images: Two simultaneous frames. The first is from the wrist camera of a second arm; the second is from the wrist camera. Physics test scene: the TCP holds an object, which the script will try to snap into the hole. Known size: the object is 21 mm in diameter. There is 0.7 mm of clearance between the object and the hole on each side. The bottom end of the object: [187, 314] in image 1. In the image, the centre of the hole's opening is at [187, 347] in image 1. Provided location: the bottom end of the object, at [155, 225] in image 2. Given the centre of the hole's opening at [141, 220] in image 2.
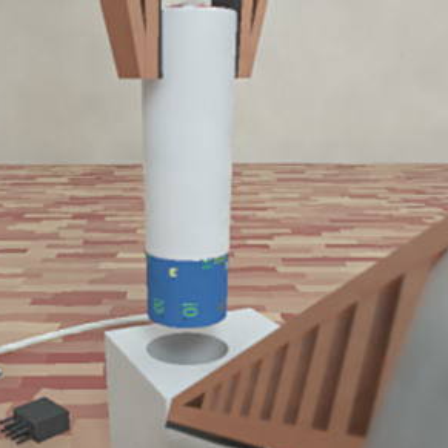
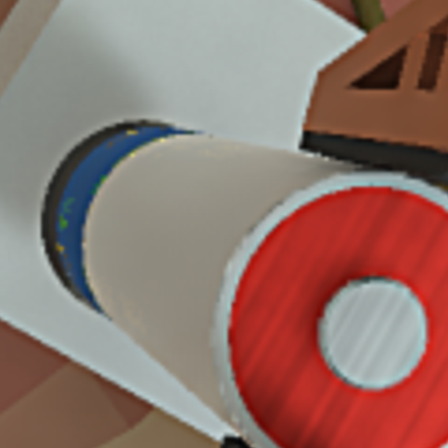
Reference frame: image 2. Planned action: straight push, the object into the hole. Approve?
Yes. It's lined up and straight, so guide it straight in.
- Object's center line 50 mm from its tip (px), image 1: [187, 111]
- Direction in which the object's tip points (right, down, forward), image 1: [0.00, 0.90, 0.43]
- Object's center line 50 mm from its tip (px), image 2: [285, 289]
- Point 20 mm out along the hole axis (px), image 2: [180, 239]
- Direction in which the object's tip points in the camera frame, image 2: [-0.30, 0.00, 0.95]
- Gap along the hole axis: 0.0093 m
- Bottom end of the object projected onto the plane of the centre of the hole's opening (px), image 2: [138, 217]
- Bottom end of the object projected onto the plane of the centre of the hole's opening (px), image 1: [187, 347]

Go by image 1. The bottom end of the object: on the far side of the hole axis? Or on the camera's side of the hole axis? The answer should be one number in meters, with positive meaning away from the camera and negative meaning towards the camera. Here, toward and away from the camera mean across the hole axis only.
0.0005
